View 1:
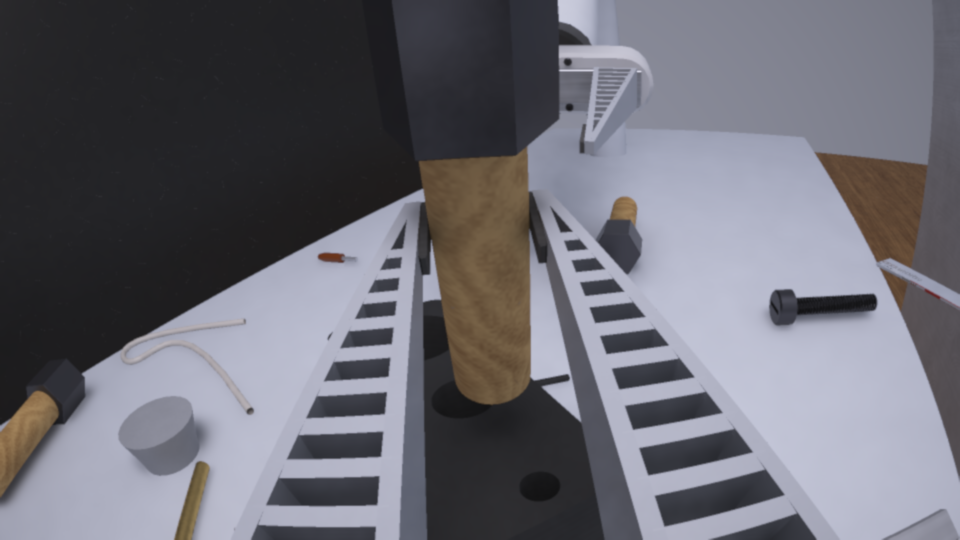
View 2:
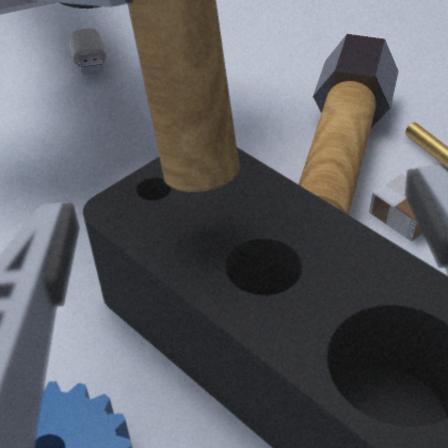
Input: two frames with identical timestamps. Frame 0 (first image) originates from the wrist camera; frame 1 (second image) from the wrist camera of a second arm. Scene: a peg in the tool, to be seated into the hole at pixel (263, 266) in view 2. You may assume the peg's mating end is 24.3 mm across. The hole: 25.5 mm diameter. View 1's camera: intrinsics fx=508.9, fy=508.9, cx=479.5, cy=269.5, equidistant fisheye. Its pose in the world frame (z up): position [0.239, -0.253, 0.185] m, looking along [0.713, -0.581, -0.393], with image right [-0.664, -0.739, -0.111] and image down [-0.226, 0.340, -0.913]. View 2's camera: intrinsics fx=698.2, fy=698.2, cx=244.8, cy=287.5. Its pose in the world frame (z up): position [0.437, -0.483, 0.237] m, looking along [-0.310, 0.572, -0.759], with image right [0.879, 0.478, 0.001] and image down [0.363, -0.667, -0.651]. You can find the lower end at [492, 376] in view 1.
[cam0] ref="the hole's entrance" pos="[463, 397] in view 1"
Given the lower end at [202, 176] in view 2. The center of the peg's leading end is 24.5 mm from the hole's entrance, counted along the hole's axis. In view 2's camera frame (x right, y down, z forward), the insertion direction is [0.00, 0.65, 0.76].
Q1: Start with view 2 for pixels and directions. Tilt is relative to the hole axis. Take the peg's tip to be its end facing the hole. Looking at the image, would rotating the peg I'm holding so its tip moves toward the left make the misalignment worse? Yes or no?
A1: No

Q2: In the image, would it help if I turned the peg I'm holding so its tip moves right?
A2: No

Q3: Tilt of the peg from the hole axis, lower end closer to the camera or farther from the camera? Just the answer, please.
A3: closer

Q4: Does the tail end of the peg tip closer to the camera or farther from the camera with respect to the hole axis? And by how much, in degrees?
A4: farther, 15°

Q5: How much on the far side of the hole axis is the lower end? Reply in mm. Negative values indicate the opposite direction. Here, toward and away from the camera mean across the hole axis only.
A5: +17
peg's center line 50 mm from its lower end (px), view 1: [481, 252]
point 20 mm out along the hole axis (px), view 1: [456, 354]
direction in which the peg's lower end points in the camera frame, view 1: [0.07, 0.77, 0.63]
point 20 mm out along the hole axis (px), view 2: [265, 222]
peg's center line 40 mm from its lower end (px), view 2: [180, 50]
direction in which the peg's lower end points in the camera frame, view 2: [0.12, 0.82, 0.57]
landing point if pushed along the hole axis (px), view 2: [205, 230]
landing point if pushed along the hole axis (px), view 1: [499, 432]
